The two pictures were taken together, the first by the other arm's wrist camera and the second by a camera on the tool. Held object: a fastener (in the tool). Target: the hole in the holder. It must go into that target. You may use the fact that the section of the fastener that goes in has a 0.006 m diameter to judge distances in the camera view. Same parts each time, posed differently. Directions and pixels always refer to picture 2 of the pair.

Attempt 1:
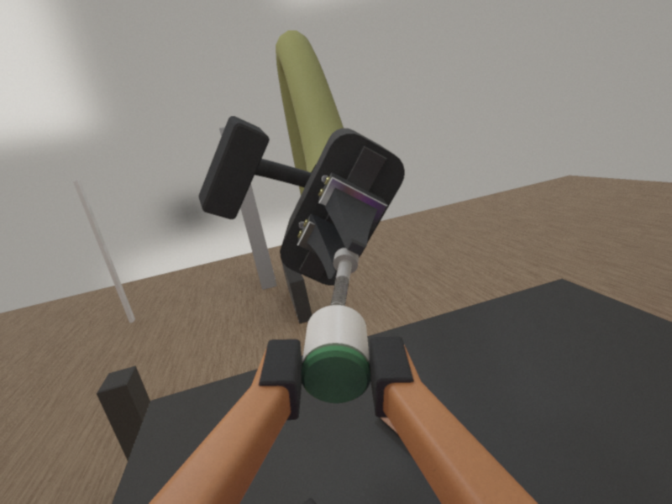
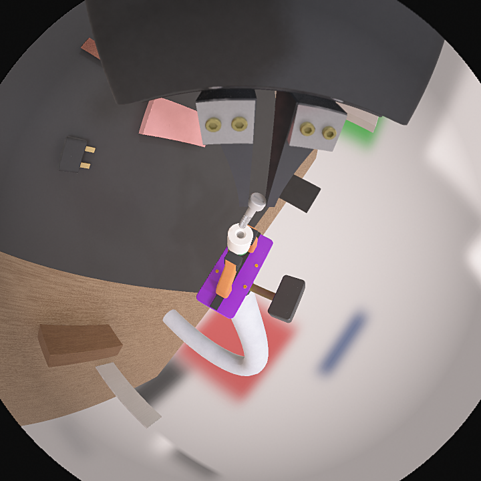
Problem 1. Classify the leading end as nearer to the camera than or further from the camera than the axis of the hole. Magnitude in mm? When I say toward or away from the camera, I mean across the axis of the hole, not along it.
0 mm
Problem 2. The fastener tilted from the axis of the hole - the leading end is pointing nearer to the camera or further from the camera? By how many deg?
Nearer, 3 deg
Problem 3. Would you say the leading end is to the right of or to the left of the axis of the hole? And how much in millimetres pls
0 mm
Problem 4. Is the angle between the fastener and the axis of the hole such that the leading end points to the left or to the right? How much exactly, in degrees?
Left, 13 deg
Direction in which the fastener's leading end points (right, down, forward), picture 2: [-0.31, 0.43, 0.85]
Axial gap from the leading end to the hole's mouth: 14 mm

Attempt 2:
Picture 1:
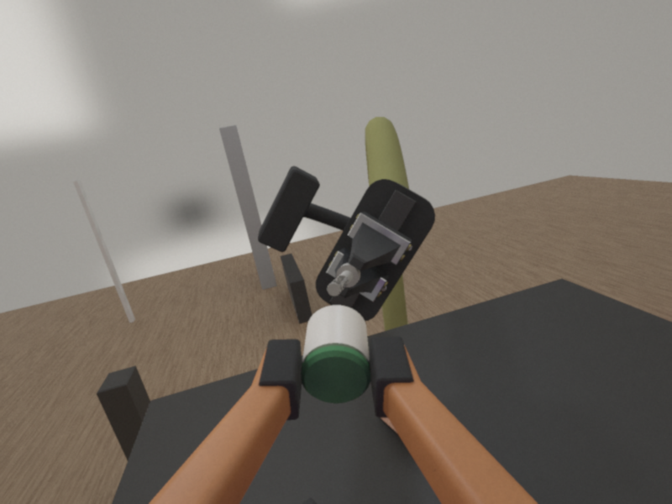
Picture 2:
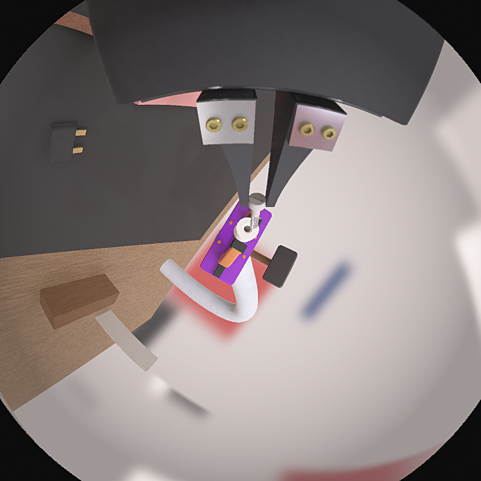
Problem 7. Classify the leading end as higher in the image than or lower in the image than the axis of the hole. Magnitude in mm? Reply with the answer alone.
Lower, 2 mm
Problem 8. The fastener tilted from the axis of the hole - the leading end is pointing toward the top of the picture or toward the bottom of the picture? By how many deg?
Down, 19 deg
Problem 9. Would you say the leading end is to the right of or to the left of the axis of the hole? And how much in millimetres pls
0 mm
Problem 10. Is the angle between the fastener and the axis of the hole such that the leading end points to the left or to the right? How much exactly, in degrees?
Right, 8 deg
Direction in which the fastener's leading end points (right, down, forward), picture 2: [0.00, 0.42, 0.91]
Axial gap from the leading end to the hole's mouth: 26 mm

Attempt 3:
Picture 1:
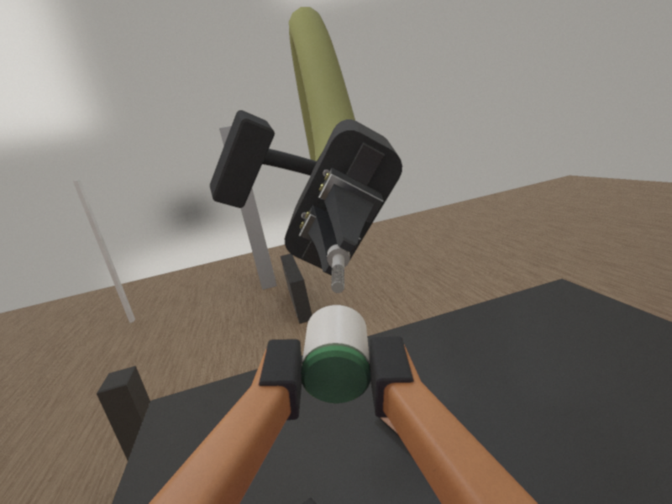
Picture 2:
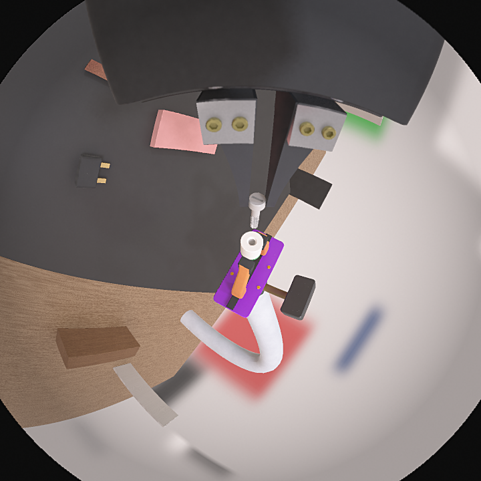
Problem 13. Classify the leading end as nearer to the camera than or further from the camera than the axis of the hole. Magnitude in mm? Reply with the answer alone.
0 mm
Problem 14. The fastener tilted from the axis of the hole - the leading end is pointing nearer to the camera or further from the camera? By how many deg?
0 deg
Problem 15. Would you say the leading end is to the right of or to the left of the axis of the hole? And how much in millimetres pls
0 mm
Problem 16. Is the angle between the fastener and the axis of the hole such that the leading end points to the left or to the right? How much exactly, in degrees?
0 deg
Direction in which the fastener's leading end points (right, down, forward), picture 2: [0.00, 0.42, 0.91]
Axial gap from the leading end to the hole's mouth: 29 mm

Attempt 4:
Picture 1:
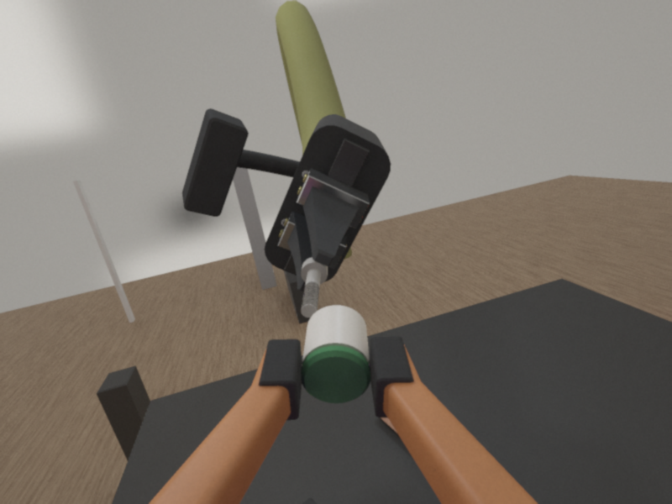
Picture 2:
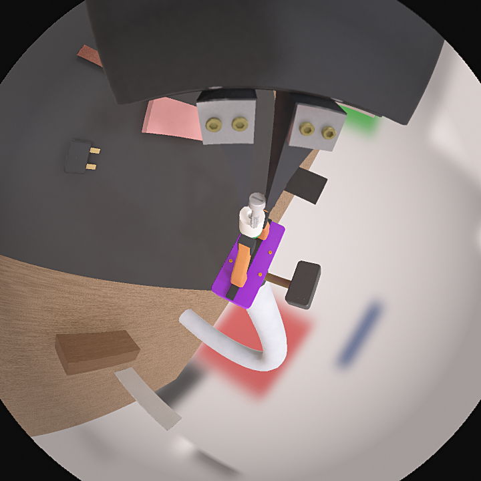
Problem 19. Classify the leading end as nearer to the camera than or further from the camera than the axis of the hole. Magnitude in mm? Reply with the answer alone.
Nearer, 12 mm
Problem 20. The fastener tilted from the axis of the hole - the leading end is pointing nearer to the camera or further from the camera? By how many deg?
0 deg
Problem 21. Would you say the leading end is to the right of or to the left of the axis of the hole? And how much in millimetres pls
Right, 2 mm
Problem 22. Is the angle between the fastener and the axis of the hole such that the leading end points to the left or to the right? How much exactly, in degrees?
0 deg
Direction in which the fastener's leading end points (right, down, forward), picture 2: [0.00, 0.42, 0.91]
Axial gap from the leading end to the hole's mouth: 3 mm
